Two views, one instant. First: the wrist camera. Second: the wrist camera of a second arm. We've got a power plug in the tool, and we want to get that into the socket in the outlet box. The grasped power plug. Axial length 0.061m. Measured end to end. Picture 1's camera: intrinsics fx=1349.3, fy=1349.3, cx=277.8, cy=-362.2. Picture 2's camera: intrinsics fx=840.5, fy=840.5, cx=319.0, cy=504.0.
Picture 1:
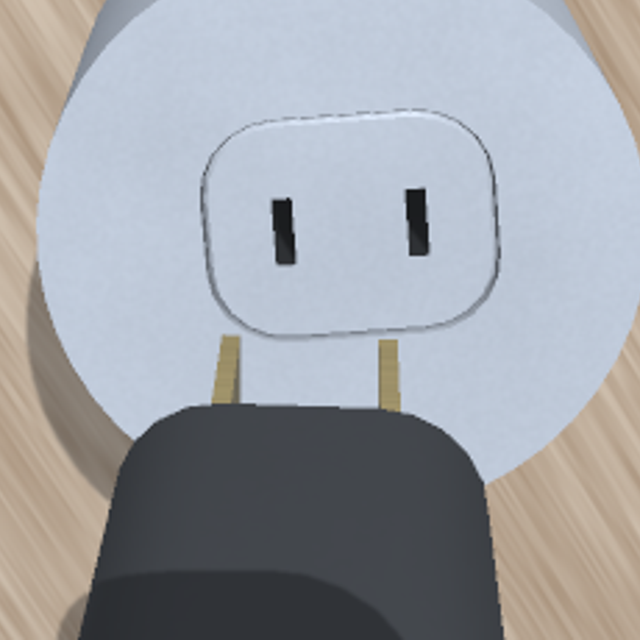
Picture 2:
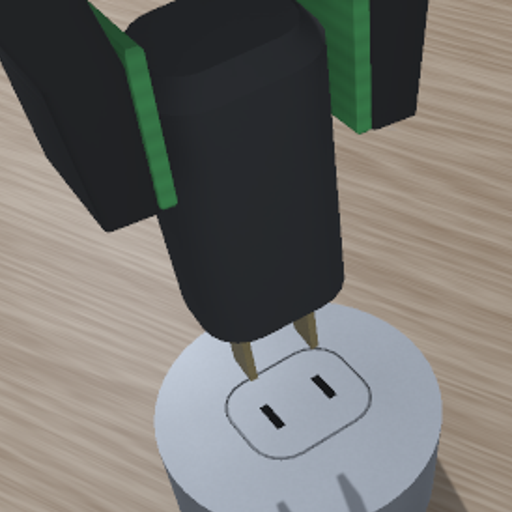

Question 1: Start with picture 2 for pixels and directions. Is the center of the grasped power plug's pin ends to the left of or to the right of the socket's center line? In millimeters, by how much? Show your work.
Tip at x=276, y=353, socket at x=298, y=401
Gap along the axis ≈ 18.5 mm
Pushed straight in, it lands at x=284, y=415
Its miss has a component of 15.4 px to the left
Scale that way ≈ 4.95 px/mm
Offset = 15.4 / 4.95 = 3.1 mm
Answer: Left, 3.1 mm
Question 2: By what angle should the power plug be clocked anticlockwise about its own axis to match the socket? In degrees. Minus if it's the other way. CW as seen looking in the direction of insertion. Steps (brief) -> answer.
Across its tip, its midline runs from x=242, y=371 to x=309, y=336
Matched to the socket, that would run from x=244, y=373 to x=308, y=334
So it's rolled about 4° clockwise
Answer: 4
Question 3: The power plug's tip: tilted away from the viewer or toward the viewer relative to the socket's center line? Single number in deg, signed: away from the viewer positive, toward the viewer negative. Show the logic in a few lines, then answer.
If it were straight, the power plug would be seen about 42° from end-on
It's seen about 40° from end-on
Its rear end leans 42 - 40 = 2° toward the viewer, so its tip points away from the viewer
Answer: 2
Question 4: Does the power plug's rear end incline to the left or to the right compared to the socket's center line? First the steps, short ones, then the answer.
Tip at x=276, y=353
50 mm back along its center line: x=228, y=107
If it were straight, that would be at x=245, y=99
The difference has a component of 17.5 px to the left
At about 7.64 px/mm, that's 17.5 / 7.64 = 2.3 mm
Its rear end leans asin(2.3 / 50) = 3° that way, so its tip points to the right
Answer: Left
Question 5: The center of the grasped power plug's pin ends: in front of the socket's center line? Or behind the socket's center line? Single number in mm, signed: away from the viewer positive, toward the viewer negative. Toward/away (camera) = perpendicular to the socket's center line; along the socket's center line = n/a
-3.2
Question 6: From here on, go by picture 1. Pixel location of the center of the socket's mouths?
x=350, y=227
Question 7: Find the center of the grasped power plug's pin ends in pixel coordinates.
x=309, y=370
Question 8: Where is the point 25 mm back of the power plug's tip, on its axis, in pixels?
x=295, y=630
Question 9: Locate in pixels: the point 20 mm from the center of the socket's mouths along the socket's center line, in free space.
x=362, y=364
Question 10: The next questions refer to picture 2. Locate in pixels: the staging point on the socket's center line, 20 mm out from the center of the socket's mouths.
x=291, y=333
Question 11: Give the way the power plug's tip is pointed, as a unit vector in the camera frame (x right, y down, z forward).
[0.08, 0.49, 0.87]
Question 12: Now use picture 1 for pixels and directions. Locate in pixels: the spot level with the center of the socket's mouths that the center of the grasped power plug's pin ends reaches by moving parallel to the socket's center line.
x=306, y=242
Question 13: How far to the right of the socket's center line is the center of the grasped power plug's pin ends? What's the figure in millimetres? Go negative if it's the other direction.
-4.2
